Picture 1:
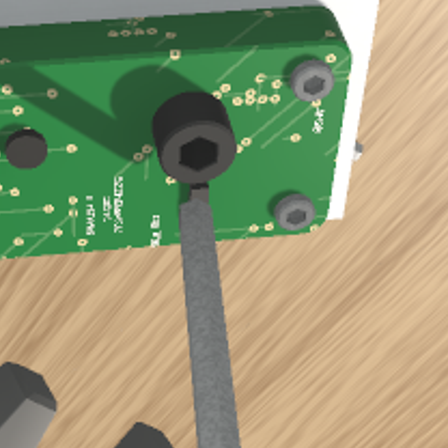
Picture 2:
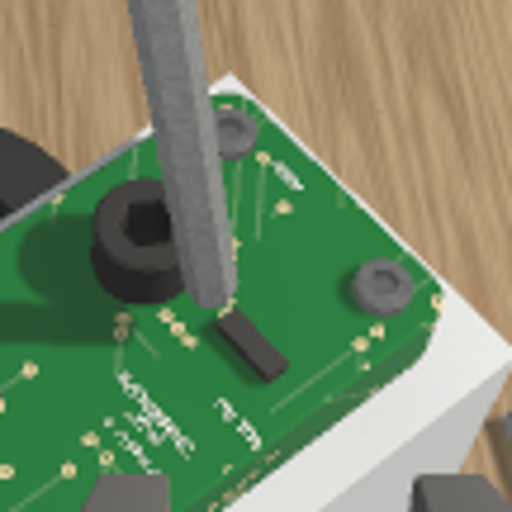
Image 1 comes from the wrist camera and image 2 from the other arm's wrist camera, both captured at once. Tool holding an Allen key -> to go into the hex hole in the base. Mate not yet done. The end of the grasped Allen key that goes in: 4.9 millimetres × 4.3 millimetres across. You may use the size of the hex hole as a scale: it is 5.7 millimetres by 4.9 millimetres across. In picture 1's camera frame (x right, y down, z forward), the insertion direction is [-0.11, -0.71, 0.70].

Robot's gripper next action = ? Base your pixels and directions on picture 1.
Tilt the Allen key's tail end 4° to the right and 9° further from the camera, pivoting on its tip. Turn it 4° anticlockwise, as seen from its tail end. Shift the Allen key 2.4 mm to the right and 9.3 mm nearer to the camera. Then slide it straight in.
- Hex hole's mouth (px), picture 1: (198, 154)
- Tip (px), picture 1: (194, 212)
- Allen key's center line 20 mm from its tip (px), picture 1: (203, 300)
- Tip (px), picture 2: (212, 289)
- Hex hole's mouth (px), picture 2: (147, 222)
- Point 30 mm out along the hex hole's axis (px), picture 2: (165, 21)
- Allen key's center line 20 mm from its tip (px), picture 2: (189, 163)
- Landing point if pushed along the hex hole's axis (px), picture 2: (212, 291)
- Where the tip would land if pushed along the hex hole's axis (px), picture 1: (194, 209)
